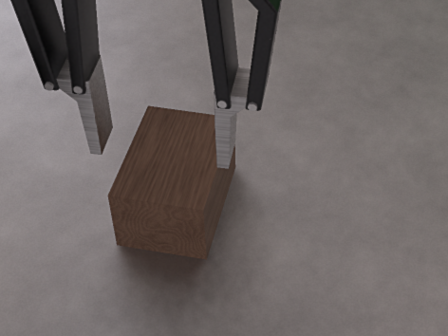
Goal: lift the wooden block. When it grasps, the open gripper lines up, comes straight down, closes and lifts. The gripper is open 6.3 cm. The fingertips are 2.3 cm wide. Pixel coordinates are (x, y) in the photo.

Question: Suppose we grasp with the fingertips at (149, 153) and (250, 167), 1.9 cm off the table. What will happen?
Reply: A finger hits the wooden block on the way in.
